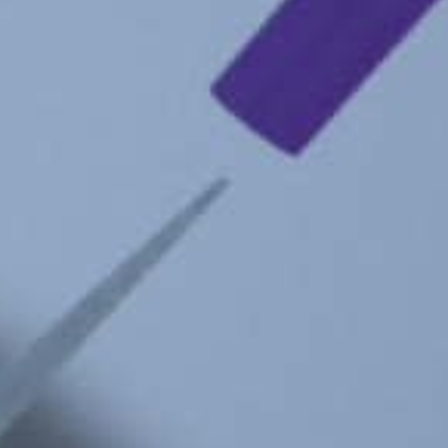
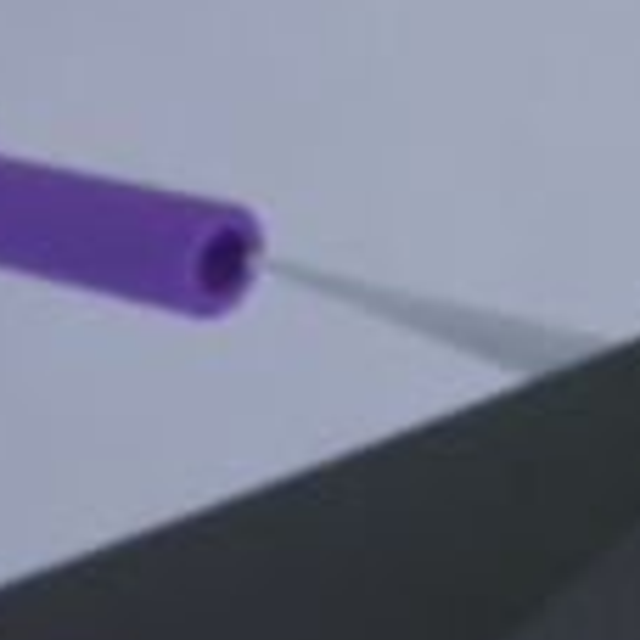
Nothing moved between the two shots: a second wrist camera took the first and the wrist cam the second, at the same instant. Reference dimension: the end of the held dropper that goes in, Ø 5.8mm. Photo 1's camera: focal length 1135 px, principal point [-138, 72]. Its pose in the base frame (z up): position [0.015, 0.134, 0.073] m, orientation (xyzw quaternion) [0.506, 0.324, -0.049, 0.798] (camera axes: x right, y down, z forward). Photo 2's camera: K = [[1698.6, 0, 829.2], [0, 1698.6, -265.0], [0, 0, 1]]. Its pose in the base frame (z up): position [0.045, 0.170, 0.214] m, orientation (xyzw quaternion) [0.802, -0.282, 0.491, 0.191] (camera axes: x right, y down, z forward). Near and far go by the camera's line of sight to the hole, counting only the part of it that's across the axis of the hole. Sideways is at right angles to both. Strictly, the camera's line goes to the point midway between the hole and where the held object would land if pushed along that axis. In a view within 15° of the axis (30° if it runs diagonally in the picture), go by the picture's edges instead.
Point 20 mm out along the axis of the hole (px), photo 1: [129, 262]
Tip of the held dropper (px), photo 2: [250, 258]
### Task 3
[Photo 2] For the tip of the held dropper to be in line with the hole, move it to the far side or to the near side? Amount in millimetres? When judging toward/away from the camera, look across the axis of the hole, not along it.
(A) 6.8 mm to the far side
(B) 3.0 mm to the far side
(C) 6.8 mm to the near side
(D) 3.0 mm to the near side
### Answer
B
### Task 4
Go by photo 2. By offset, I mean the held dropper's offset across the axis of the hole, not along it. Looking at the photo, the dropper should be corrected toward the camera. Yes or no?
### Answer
No
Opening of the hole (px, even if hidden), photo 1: [251, 123]
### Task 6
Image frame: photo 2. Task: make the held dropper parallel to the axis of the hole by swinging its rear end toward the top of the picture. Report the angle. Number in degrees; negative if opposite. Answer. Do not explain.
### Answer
+4
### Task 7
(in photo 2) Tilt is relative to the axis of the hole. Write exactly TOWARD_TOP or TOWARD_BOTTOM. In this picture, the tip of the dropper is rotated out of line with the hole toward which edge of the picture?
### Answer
TOWARD_TOP
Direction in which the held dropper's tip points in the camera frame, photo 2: [-0.89, -0.10, 0.45]
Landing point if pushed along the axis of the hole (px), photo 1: [263, 136]
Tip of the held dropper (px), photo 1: [225, 179]
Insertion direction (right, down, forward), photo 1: [0.57, -0.78, -0.28]
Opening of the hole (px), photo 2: [223, 261]
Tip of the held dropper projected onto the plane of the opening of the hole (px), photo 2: [205, 248]
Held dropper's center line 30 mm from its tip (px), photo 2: [500, 339]
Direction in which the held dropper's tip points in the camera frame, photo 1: [0.61, -0.73, -0.30]
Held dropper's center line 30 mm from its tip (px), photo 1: [33, 368]
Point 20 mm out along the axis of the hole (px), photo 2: [380, 297]
